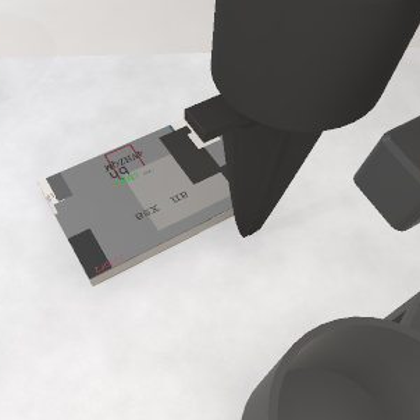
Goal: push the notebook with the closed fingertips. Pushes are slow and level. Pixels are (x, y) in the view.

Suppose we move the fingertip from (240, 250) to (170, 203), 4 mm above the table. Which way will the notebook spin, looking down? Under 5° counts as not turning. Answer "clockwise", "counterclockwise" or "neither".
neither

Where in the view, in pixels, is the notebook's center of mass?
(152, 190)
